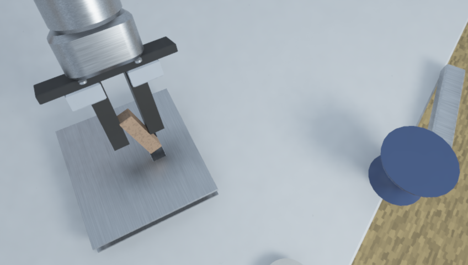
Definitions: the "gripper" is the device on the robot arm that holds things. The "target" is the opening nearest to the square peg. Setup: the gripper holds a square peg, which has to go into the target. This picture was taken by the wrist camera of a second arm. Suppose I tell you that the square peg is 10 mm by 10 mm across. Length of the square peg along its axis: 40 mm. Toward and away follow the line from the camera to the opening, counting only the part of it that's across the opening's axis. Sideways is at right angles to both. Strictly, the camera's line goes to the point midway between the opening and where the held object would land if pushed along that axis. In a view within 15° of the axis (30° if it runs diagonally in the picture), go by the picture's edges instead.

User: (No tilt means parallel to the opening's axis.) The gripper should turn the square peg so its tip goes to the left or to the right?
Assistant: So the tip goes to the left.
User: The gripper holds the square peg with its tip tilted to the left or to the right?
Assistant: The tip is tilted to the right.
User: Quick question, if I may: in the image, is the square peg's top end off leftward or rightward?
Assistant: It is off 17° leftward.
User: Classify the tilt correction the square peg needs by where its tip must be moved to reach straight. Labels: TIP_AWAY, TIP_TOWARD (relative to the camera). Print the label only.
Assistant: TIP_AWAY
